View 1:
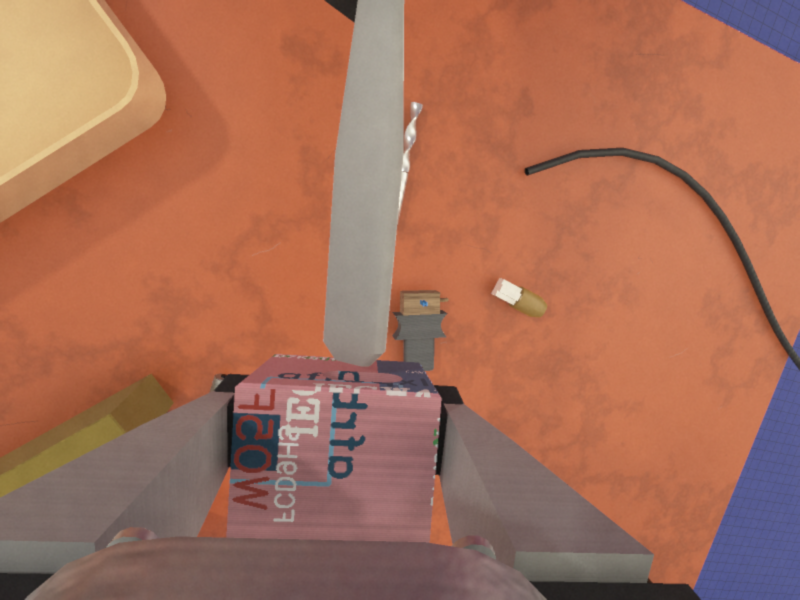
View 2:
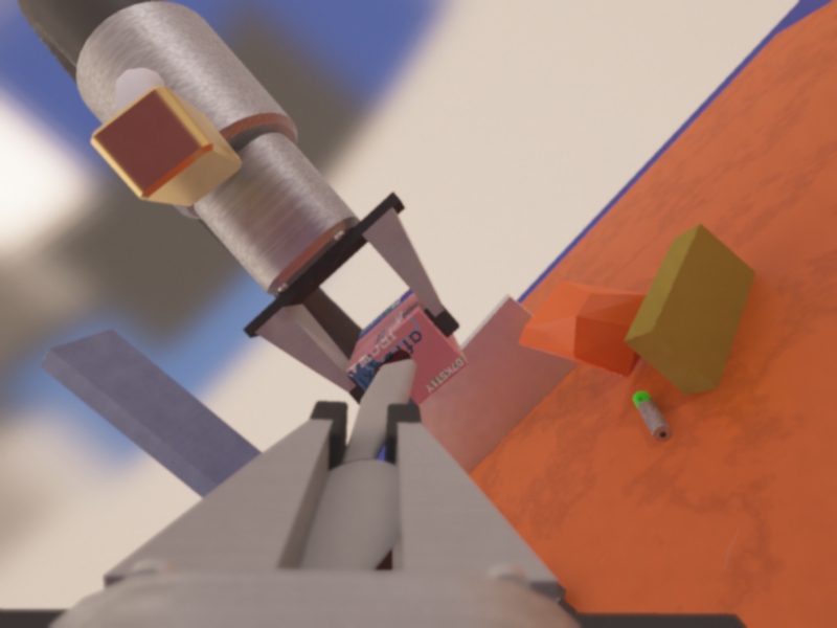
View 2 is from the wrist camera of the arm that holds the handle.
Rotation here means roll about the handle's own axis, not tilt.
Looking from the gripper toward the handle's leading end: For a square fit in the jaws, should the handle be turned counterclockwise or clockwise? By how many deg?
Clockwise, 17 degrees
